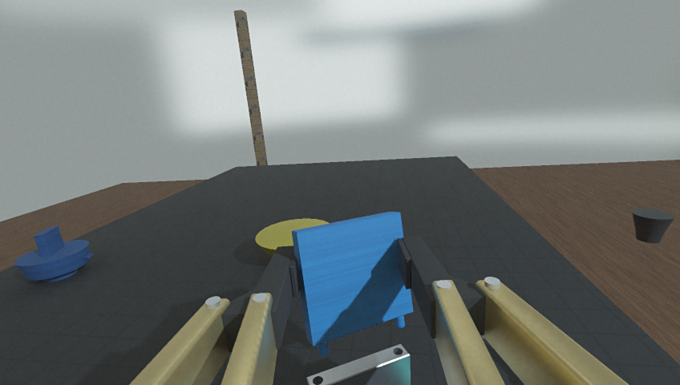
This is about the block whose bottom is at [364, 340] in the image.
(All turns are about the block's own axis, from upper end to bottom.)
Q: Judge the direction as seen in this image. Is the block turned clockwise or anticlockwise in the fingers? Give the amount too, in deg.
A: 24° anticlockwise
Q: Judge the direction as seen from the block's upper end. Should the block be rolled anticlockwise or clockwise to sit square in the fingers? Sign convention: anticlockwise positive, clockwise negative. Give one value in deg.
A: -24
